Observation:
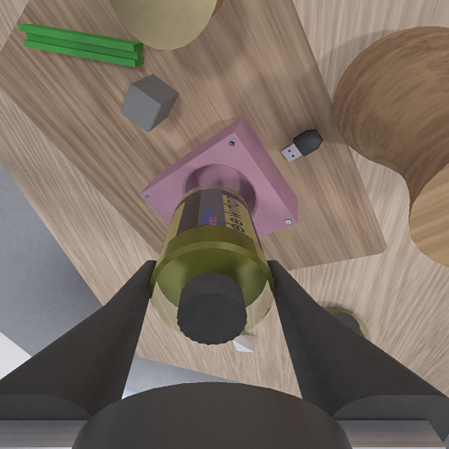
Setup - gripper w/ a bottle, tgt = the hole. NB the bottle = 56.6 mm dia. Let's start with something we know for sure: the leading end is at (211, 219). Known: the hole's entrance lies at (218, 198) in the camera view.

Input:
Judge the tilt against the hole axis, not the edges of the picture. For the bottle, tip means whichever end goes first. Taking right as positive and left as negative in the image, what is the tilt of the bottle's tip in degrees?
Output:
-9°
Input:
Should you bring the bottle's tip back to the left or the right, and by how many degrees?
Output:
The right, 9°
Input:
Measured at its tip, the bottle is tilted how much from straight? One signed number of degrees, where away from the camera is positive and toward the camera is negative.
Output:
+19°
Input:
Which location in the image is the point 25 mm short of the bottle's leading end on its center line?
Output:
(211, 236)
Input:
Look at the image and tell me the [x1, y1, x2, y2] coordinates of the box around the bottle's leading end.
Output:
[176, 186, 247, 249]
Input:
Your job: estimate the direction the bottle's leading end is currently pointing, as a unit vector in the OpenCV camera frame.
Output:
[0.00, -0.39, 0.92]
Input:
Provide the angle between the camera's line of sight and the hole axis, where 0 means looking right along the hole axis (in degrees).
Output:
38
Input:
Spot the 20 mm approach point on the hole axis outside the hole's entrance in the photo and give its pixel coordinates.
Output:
(212, 213)
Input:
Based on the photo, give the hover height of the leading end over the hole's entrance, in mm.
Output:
29
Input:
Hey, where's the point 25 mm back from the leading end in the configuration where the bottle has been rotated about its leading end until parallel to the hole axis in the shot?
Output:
(202, 243)
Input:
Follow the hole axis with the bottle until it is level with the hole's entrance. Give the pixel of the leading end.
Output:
(220, 197)
